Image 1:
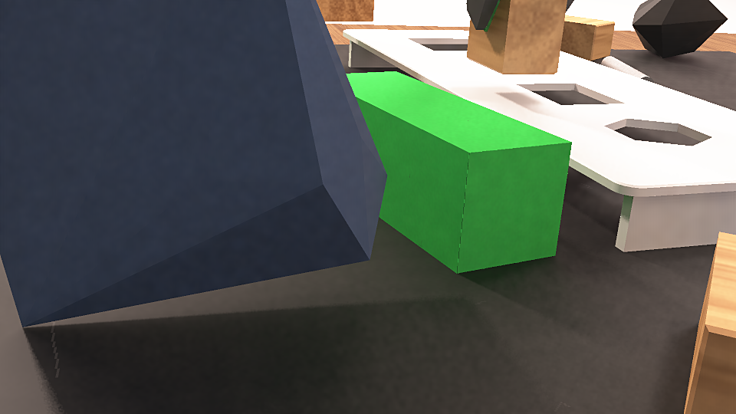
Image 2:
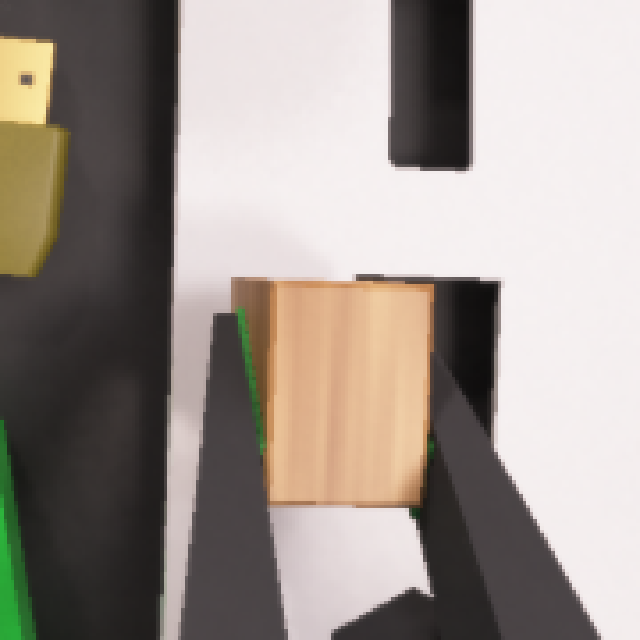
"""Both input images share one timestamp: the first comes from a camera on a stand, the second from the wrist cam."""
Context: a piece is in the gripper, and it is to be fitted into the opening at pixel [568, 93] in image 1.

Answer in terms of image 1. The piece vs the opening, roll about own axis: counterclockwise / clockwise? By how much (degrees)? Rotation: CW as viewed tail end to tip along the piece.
0 degrees
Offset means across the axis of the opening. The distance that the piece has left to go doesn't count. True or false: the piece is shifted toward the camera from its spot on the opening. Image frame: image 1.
True
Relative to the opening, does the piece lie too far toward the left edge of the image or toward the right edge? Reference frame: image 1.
It lies too far toward the left edge.
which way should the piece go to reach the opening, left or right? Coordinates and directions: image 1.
right
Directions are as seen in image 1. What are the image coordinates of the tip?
[510, 66]
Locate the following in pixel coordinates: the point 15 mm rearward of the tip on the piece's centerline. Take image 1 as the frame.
[516, 12]
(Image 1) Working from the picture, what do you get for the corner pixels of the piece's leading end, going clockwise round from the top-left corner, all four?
[469, 59], [516, 59], [553, 74], [503, 74]
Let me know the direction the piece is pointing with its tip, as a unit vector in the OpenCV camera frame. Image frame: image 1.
[-0.06, 0.94, 0.35]
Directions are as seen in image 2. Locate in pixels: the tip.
[293, 368]
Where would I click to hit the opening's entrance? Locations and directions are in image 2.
[425, 376]
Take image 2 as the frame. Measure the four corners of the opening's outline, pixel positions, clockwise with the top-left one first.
[353, 273], [502, 279], [493, 476], [346, 474]
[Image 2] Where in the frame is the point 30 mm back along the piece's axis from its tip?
[337, 389]
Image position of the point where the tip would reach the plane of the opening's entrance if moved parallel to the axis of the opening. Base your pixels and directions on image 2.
[284, 364]
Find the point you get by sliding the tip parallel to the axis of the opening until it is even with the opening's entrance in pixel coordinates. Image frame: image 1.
[507, 93]
